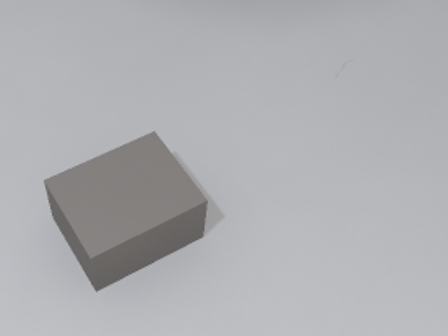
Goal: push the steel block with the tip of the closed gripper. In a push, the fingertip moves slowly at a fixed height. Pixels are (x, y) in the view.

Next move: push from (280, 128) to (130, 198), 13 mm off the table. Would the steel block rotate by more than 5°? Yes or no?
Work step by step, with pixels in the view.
In the view, it goes mostly left.
The center of mass is at (126, 209). Projected to the push's height, it's at (125, 201).
The push's line passes through the center of mass.
Pushing left, through the center of mass, slides it with almost no turn.
Answer: No
